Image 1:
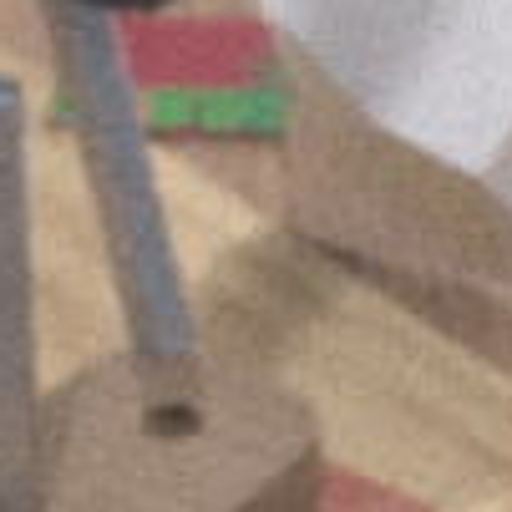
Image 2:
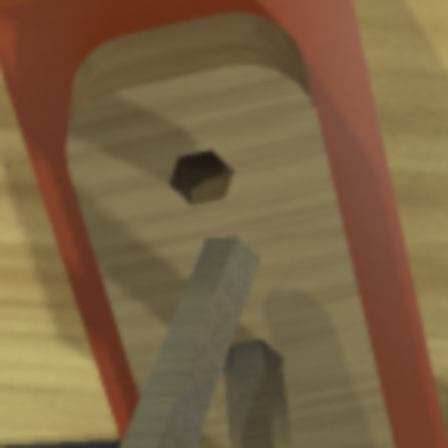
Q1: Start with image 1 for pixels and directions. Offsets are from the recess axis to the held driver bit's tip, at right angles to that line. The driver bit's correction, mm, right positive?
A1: 0.7 mm
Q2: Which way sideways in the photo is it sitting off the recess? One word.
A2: left
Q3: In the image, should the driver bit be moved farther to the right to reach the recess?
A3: Yes
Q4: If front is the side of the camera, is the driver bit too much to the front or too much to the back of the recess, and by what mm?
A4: Too much to the front, 4.0 mm.
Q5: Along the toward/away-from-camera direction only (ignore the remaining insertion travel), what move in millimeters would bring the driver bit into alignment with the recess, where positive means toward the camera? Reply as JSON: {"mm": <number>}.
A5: {"mm": -4.0}
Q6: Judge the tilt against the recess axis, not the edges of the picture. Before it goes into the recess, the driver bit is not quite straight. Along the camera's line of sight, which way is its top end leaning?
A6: Away from the camera
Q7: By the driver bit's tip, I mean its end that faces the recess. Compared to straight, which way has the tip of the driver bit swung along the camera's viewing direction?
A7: Toward the camera
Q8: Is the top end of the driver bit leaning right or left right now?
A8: Left
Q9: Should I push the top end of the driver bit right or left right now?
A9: Right
